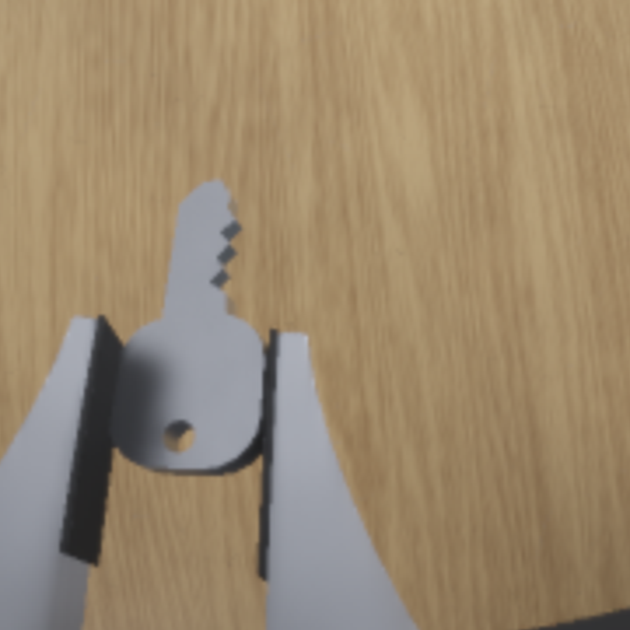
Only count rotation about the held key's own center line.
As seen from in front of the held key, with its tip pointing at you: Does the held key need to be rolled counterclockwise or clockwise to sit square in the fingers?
counterclockwise
